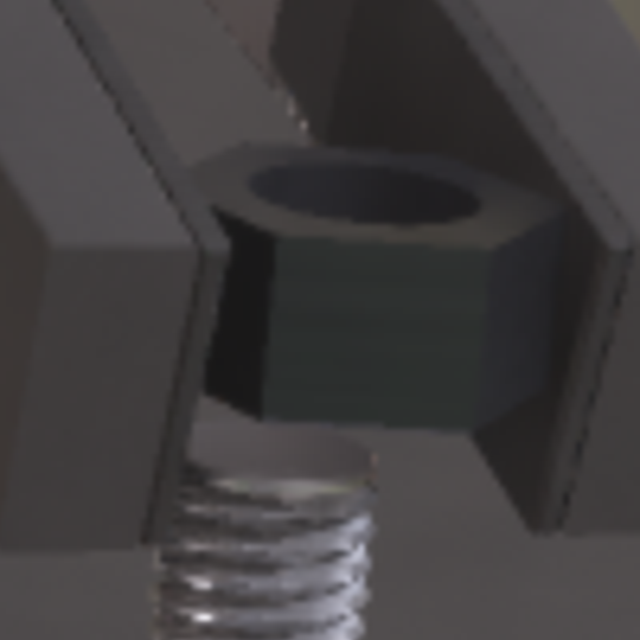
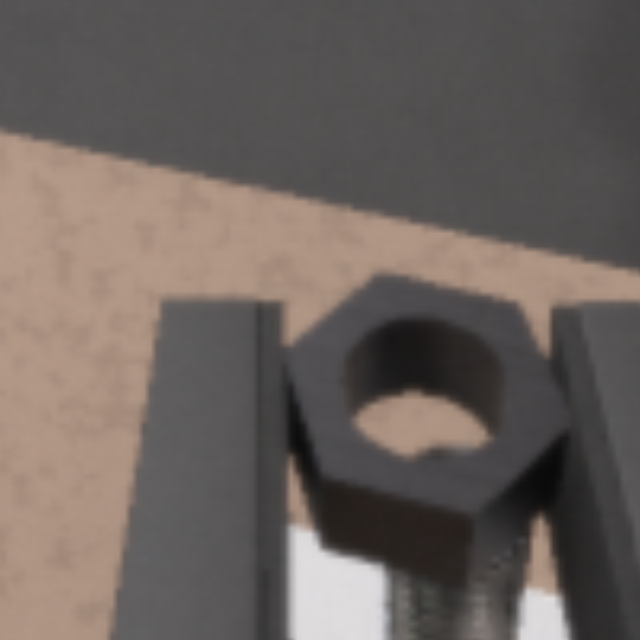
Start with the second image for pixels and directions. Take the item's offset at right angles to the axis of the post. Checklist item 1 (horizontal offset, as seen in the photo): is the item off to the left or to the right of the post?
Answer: Left

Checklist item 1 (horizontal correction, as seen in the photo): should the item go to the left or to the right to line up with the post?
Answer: Right

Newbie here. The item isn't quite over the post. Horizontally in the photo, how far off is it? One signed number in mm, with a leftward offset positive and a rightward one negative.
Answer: +4 mm
